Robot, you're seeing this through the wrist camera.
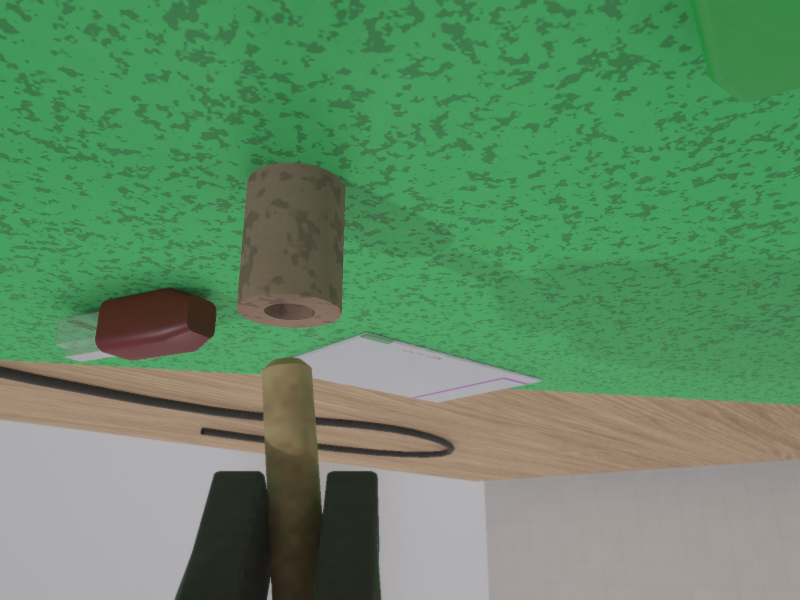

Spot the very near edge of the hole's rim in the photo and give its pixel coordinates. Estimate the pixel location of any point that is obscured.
(290, 303)

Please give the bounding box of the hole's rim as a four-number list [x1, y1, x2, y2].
[263, 303, 315, 320]

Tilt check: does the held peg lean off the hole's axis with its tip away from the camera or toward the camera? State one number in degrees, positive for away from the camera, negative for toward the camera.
1

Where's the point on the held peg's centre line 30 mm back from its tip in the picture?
(298, 572)

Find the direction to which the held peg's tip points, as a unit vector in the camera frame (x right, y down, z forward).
[-0.11, -0.93, 0.34]

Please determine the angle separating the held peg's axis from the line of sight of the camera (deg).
74°

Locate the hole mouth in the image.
(289, 312)

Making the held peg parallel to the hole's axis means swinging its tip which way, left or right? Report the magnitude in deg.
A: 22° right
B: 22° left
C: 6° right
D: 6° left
C

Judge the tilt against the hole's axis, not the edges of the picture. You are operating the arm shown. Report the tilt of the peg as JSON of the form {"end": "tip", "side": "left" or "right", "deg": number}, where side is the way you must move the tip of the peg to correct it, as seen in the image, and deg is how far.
{"end": "tip", "side": "right", "deg": 6}

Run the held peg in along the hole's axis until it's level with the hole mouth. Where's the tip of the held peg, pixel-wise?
(289, 312)

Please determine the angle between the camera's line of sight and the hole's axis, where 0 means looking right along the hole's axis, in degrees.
71°

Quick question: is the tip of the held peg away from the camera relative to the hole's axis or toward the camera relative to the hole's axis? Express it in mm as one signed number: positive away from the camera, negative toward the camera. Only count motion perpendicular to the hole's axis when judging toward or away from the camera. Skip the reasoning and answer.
-0.1

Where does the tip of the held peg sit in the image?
(286, 362)

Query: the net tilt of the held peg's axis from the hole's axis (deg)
7°
